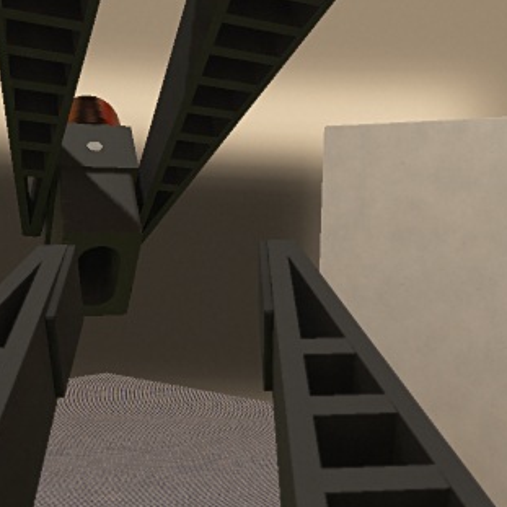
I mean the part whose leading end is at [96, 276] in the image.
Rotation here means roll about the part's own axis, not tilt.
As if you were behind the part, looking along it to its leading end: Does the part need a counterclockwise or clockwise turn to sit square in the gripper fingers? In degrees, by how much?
Counterclockwise, 6 degrees
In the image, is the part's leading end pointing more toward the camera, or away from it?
Toward
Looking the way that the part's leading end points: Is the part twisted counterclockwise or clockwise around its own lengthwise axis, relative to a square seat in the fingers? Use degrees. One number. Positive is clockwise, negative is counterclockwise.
+6
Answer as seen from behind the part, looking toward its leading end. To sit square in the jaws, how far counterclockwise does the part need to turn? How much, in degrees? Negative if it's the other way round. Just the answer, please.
+6
